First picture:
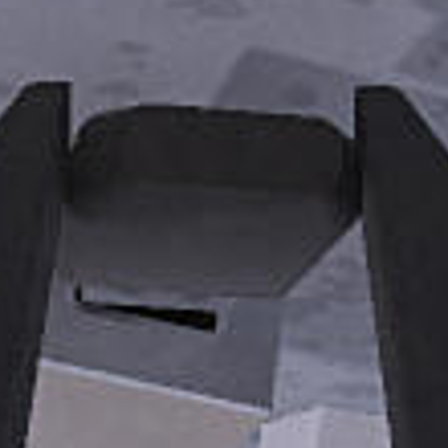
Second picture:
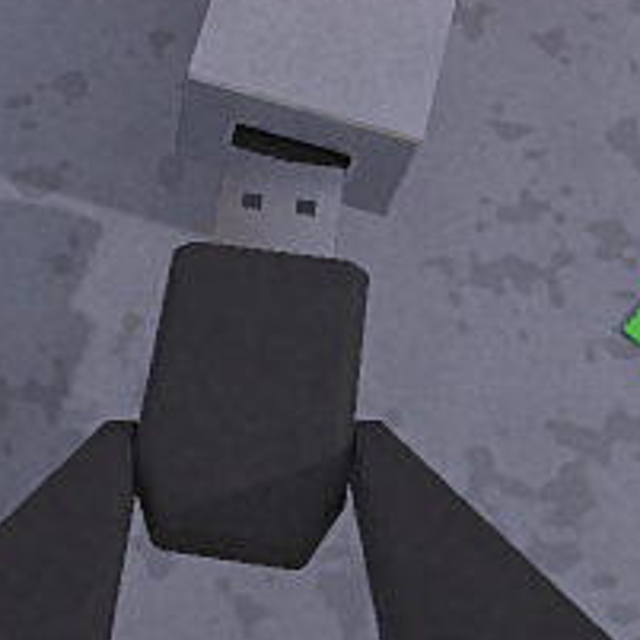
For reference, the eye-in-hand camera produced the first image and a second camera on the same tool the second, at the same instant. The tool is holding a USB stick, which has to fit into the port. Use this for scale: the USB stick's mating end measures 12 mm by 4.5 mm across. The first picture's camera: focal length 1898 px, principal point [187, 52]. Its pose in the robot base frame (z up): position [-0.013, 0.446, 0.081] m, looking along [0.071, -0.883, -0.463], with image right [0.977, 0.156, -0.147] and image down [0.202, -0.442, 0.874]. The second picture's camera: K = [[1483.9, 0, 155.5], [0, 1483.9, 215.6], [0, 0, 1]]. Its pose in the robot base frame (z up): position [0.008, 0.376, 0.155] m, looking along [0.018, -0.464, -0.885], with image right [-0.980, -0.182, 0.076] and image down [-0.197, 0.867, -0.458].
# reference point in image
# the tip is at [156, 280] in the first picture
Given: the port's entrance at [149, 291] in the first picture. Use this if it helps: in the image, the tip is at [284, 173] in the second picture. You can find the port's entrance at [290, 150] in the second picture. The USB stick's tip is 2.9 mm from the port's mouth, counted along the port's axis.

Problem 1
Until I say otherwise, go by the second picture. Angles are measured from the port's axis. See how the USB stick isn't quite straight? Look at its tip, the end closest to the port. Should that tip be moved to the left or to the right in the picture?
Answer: Right

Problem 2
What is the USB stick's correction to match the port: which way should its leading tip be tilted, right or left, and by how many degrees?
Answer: Right, 5.7 degrees

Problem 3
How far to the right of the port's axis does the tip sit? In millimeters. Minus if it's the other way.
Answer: 0.0

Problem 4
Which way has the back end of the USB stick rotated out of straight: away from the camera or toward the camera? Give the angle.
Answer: Toward the camera, 8.3°

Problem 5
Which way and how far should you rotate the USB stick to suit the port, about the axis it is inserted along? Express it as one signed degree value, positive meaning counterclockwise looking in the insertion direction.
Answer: -7.5°

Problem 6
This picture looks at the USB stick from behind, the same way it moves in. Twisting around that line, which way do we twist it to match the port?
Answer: Clockwise.
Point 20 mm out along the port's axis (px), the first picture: [211, 207]
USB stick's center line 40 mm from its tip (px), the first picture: [231, 153]
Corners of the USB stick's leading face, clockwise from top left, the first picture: [85, 248], [230, 258], [228, 312], [82, 302]
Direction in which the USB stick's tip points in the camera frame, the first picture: [-0.13, 0.31, 0.94]
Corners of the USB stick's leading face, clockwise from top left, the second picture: [226, 152], [345, 166], [342, 194], [225, 180]
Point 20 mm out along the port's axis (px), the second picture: [241, 322]
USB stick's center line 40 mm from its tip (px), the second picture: [229, 536]
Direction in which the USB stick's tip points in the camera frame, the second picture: [0.17, -0.79, 0.59]
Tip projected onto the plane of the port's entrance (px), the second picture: [291, 150]
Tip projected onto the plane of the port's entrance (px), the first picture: [148, 291]
